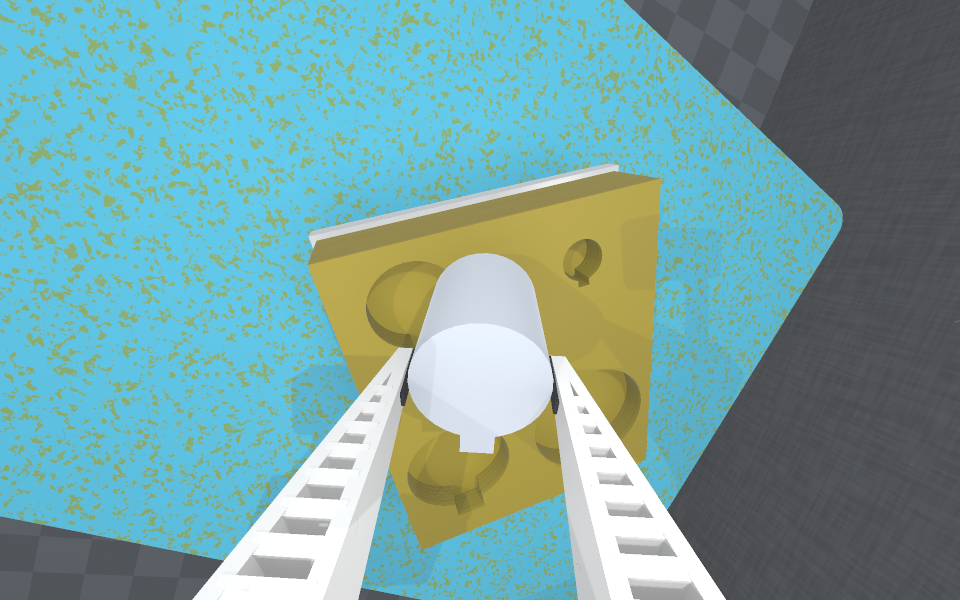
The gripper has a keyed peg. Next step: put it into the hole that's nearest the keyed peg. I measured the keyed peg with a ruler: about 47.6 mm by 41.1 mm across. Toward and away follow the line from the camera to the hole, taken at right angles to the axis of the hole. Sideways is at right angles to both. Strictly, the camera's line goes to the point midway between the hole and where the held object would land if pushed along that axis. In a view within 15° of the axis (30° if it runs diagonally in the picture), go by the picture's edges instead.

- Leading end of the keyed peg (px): (484, 301)
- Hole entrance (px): (416, 306)
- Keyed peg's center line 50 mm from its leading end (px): (480, 382)
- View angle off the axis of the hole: 26 degrees
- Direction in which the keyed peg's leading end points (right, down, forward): [0.03, -0.46, 0.89]
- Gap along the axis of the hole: 20 mm
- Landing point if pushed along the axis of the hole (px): (471, 283)

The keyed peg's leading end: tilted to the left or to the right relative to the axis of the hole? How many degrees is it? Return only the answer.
Right, 18 degrees

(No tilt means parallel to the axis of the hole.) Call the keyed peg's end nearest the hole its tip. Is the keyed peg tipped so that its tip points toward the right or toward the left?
Its tip points toward the right.

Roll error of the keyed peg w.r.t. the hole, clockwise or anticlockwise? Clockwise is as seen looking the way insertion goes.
Clockwise

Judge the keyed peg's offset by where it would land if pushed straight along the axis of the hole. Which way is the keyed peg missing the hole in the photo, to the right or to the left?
It's missing it to the right.
